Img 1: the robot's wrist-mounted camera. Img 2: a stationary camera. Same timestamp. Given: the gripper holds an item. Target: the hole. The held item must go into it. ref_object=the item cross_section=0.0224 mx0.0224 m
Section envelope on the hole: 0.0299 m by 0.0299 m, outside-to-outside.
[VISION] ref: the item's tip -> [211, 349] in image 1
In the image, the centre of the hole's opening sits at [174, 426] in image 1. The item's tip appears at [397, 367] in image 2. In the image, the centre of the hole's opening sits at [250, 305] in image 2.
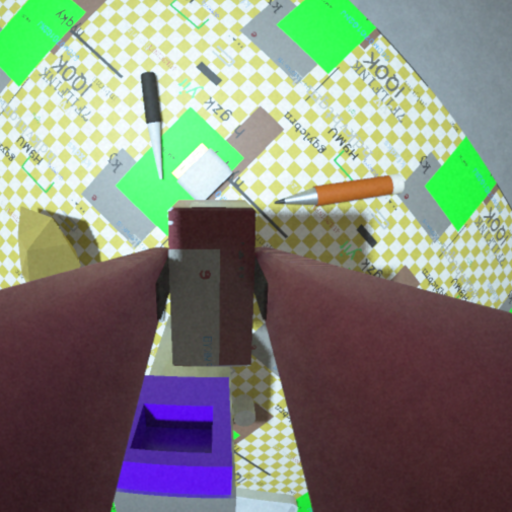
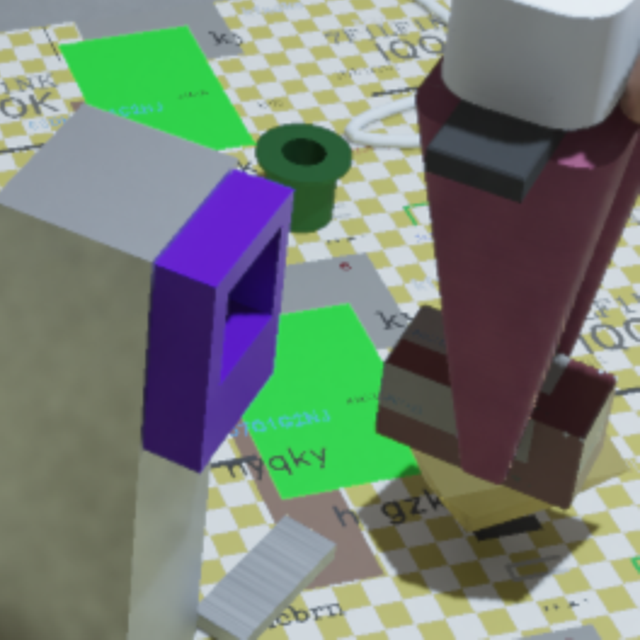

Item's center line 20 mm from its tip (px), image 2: [480, 400]
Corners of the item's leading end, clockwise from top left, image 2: [419, 306], [410, 372], [374, 428], [383, 361]
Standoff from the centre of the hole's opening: 42.7 mm
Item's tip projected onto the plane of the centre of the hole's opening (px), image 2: [227, 301]

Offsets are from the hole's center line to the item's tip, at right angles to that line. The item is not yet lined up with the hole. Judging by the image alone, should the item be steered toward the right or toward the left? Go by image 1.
Toward the left

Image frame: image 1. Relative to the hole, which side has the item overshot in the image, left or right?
Right
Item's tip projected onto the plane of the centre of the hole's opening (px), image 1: [211, 448]

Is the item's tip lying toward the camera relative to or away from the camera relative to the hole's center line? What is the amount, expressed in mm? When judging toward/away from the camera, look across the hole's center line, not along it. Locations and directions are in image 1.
13.6 mm toward

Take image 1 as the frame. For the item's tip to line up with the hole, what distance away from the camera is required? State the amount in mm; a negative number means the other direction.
13.6
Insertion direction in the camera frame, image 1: [0.00, 0.99, 0.14]
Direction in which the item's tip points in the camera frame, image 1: [0.00, 0.99, 0.14]
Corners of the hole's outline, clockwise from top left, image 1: [143, 403], [213, 406], [211, 453], [129, 448]
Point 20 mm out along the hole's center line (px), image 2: [326, 334]
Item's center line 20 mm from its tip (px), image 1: [211, 290]
